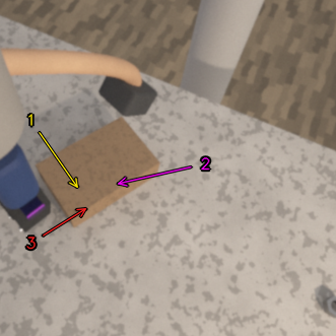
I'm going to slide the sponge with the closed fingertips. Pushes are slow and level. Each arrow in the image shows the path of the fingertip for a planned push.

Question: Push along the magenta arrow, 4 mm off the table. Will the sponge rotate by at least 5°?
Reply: Yes.
